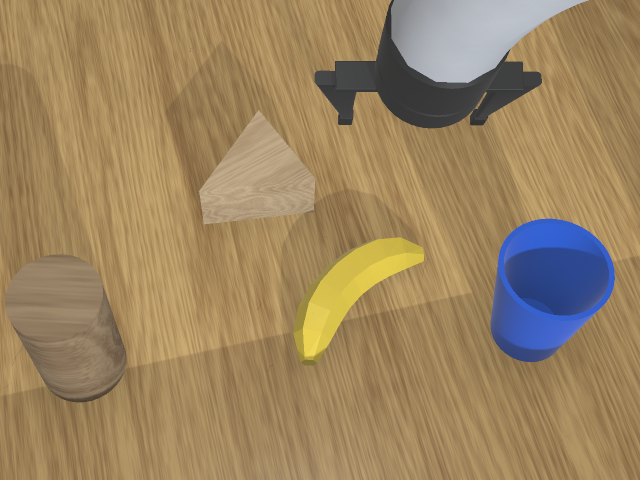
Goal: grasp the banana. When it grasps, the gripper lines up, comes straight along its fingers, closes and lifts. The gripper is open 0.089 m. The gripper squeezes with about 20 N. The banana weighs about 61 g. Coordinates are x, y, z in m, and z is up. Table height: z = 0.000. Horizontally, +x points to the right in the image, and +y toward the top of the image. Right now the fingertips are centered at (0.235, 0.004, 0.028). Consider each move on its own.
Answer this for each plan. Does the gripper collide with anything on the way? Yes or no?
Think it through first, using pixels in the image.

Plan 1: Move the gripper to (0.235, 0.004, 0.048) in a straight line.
Path of the gripper's tip: (411, 120) to (413, 103)
Height above the table: 0.028 m to 0.048 m
Nothing is in the way.
Answer: No

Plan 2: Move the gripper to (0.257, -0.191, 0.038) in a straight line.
Path of the gripper's tip: (411, 120) to (460, 355)
Height above the table: 0.028 m to 0.038 m
After 0.100 m, a finger hits the cup at (541, 218).
Answer: Yes

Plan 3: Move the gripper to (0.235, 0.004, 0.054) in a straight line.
Path of the gripper's tip: (411, 120) to (414, 98)
Height above the table: 0.028 m to 0.054 m
Nothing is in the way.
Answer: No
